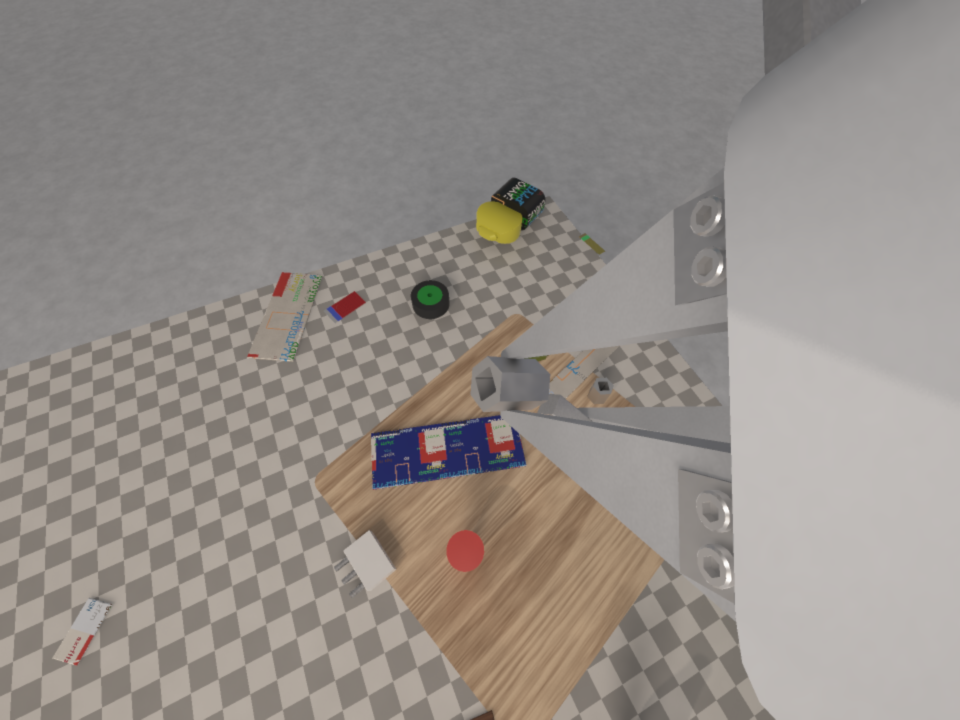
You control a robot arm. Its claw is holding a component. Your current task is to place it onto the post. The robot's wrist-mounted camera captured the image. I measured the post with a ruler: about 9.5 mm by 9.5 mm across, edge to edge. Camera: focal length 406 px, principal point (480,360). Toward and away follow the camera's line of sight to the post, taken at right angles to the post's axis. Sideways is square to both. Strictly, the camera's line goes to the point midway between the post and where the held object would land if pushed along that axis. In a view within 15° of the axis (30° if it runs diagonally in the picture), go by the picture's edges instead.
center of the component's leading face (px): (533,384)
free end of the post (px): (548,403)
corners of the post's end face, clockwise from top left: (545,394), (561,394), (552,414), (536,413)
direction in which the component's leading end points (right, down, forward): [0.80, 0.04, 0.59]
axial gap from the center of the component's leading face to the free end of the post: 14 mm
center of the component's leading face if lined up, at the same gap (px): (526,386)
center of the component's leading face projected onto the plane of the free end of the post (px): (555,402)
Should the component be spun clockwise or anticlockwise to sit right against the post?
clockwise
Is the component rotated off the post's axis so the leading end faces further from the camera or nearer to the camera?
further
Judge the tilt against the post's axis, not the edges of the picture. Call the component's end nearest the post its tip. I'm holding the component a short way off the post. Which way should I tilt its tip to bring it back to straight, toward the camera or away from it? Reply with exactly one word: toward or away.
toward
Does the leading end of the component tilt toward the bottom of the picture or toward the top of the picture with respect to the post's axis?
up
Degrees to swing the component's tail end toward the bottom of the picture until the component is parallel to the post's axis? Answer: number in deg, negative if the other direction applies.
-27
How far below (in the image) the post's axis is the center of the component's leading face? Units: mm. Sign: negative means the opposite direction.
-2
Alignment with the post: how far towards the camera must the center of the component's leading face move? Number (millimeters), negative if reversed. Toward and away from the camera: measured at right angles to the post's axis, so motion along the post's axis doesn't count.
-3
